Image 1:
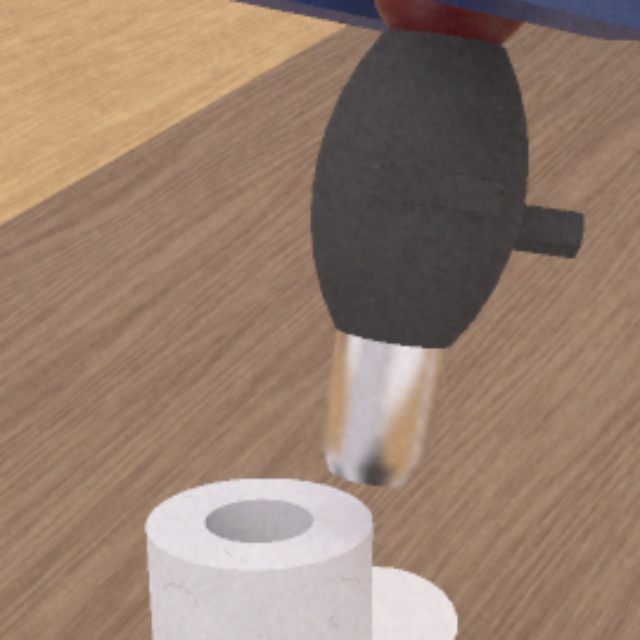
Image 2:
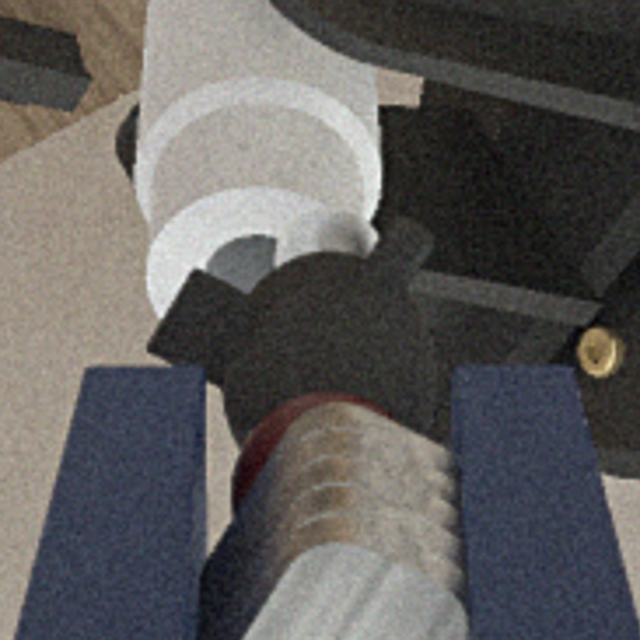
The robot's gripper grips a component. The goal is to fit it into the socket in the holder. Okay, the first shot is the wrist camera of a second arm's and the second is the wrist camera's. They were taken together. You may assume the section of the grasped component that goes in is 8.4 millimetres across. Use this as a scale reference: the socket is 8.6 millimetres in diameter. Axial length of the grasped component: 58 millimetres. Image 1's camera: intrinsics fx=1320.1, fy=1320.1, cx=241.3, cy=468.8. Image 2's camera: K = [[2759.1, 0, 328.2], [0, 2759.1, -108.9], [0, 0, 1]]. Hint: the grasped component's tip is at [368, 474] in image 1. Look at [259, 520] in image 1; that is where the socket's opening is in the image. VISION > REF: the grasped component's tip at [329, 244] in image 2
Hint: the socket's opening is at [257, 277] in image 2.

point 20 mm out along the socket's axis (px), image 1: [252, 270]
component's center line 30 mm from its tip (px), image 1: [439, 69]
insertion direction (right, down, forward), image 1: [0.03, 0.93, 0.37]
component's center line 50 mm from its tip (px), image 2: [329, 599]
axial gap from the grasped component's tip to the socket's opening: 4.3 mm
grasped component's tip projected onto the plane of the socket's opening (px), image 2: [328, 211]
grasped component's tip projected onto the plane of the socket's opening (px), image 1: [368, 526]
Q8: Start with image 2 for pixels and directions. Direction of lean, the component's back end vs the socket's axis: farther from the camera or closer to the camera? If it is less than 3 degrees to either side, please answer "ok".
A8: closer
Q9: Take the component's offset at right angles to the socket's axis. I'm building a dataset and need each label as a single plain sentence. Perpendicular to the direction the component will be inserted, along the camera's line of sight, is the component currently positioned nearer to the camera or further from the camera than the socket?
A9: It is positioned nearer to the camera.
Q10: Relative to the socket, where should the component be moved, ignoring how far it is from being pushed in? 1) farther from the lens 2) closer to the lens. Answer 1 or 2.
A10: 1
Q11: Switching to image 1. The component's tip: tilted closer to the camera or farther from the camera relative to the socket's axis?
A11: closer
